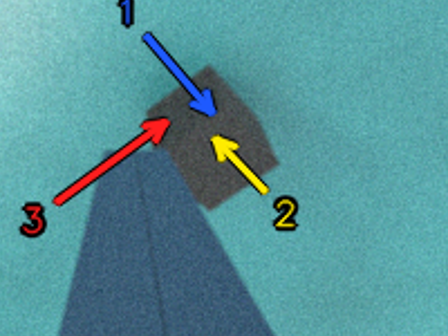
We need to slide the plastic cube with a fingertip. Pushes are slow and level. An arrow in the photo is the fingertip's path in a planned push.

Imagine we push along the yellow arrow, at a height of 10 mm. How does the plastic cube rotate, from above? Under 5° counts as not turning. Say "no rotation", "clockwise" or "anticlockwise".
no rotation
